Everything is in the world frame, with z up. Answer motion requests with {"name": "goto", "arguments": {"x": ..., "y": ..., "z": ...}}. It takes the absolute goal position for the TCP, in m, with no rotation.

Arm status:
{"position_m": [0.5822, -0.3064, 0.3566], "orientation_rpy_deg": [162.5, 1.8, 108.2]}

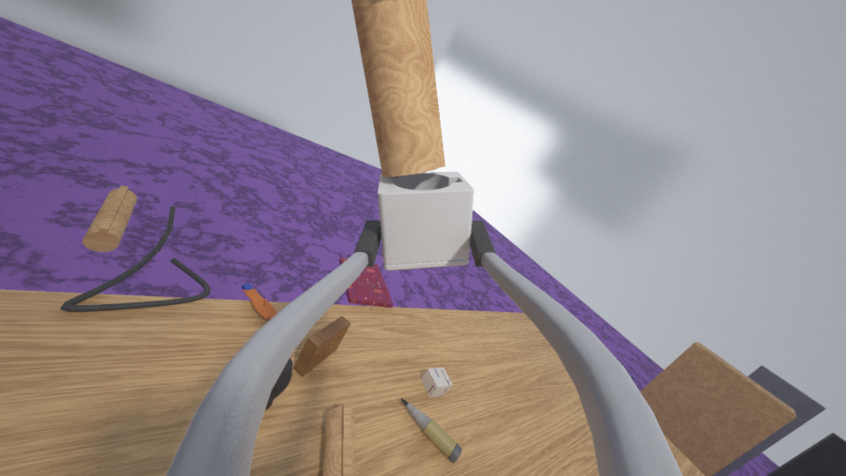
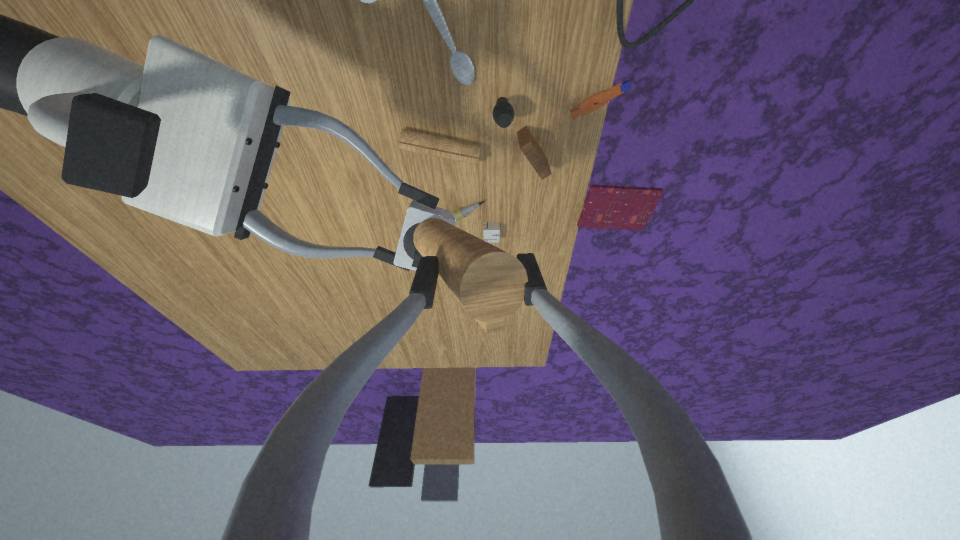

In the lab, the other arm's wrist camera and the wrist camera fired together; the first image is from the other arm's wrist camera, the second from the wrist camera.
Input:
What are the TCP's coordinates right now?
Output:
[0.5822, -0.3064, 0.3566]
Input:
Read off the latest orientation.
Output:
[162.5, 1.8, 108.2]
